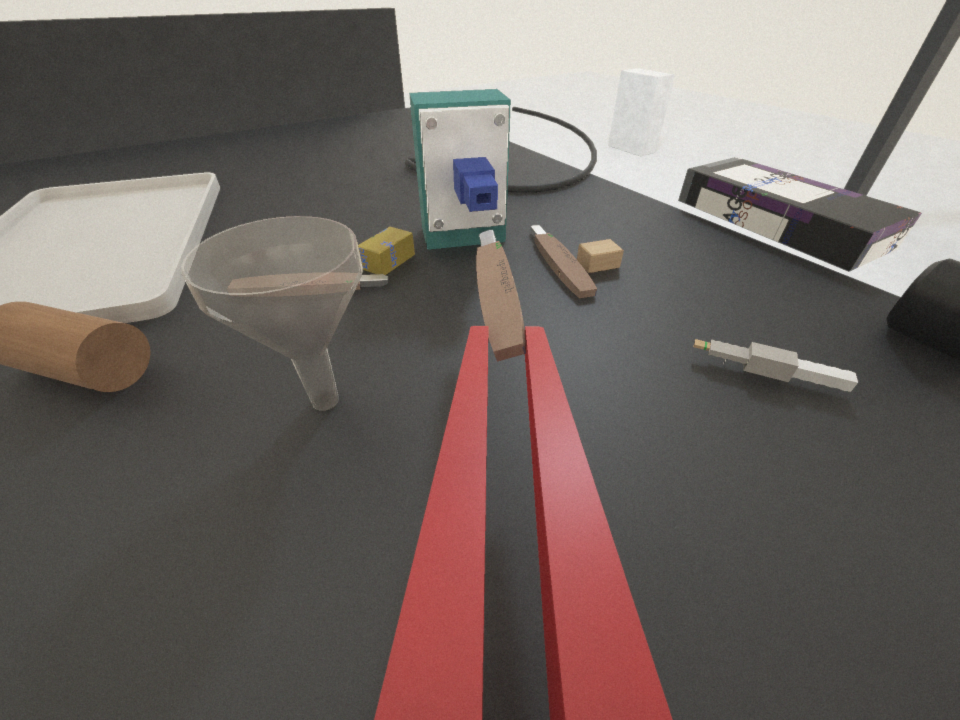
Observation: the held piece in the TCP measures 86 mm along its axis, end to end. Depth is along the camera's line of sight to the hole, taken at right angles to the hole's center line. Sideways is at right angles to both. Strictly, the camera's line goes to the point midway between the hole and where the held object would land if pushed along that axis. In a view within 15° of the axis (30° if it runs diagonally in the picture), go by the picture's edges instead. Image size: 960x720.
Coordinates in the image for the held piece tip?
[486, 233]
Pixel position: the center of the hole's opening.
[483, 198]
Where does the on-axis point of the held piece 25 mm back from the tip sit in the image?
[491, 259]
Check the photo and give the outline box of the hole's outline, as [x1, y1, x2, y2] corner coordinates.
[476, 193, 490, 204]
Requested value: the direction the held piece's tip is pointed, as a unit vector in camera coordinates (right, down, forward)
[-0.07, -0.65, 0.75]
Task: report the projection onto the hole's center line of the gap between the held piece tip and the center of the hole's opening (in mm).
28.9
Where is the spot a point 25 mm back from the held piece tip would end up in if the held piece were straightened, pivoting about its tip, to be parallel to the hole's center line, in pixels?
[499, 259]
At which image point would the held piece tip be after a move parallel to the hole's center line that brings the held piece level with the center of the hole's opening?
[474, 209]
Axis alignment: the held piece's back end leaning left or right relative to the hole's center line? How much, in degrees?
6° left
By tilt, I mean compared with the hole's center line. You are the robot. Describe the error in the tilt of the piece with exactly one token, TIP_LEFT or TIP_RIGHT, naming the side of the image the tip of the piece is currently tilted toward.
TIP_RIGHT
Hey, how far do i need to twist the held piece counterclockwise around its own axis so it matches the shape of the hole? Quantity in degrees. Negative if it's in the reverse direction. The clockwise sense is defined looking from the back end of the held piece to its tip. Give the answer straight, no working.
-17
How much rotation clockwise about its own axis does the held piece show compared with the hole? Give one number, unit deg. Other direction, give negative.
-17
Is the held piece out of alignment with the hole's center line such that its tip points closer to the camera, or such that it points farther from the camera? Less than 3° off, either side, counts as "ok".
Farther
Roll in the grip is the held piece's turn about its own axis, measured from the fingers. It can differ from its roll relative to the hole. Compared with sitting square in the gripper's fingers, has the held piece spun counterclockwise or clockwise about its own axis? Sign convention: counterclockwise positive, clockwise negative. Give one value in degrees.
17
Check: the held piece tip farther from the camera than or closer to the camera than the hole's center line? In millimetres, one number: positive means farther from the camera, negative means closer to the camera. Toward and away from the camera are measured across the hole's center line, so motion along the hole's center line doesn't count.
2.4
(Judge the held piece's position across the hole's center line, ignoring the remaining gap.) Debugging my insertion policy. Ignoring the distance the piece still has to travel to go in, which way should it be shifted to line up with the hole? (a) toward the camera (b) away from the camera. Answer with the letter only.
a
